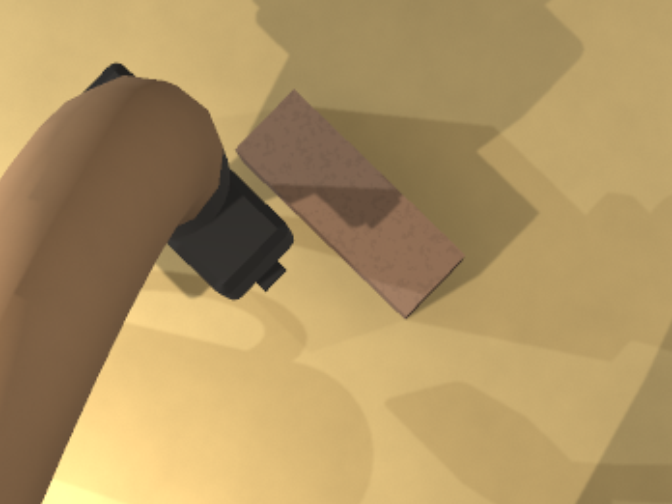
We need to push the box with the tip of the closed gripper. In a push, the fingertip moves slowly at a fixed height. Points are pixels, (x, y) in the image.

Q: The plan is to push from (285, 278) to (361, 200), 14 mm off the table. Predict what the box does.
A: It slides along with almost no turn.
